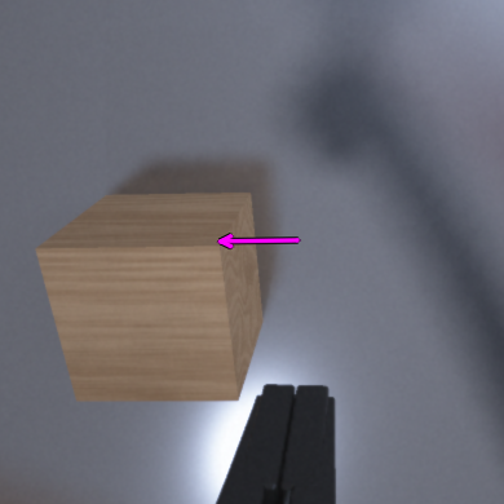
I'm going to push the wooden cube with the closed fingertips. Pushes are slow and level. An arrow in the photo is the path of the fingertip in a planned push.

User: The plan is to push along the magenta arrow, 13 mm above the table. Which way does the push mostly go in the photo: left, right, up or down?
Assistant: left

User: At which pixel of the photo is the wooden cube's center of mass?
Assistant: [168, 291]

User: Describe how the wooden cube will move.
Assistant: It slides, and turns counterclockwise by about 10° (seen from above).
